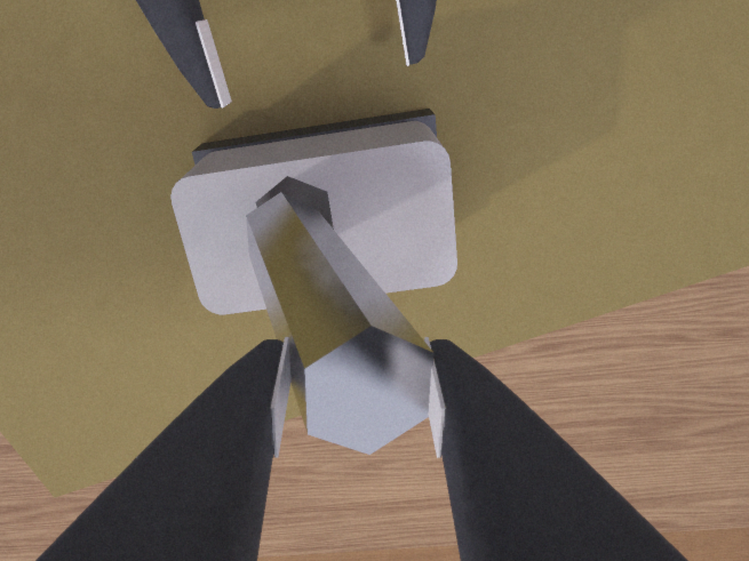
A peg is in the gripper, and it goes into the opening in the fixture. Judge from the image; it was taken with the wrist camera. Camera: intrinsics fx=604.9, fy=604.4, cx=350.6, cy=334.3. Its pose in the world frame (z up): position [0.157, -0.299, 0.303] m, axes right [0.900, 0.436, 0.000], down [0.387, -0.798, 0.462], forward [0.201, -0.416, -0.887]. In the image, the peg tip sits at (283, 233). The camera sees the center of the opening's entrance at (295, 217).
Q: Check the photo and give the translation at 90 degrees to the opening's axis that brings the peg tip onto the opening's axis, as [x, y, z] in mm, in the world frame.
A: [2.0, 4.3, 0.0]
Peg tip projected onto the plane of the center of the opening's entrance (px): (286, 224)
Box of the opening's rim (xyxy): [256, 177, 333, 254]
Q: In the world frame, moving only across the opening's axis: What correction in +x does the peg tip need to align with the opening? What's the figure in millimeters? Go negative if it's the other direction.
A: 2.0
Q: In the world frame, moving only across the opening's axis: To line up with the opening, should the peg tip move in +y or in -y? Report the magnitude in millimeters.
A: +y, 4.3 mm
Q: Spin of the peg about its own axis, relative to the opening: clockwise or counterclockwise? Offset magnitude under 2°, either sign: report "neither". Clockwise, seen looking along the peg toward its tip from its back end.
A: Clockwise
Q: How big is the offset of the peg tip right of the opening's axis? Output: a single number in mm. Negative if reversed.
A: -2.5
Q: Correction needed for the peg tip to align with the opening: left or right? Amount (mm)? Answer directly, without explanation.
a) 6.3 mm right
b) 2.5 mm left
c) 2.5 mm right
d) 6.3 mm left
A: c
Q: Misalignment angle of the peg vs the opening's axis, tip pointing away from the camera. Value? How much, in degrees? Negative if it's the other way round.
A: 6.1
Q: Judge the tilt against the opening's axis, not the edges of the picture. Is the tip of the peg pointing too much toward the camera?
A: No
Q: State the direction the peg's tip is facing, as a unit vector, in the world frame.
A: [-0.21, -0.13, -0.97]
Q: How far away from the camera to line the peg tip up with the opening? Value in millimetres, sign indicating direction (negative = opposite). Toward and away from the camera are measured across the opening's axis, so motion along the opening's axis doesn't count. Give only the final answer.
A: -4.0
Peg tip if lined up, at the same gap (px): (292, 225)
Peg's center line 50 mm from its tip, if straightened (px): (267, 284)
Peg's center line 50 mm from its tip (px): (308, 278)
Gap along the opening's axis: 10.8 mm
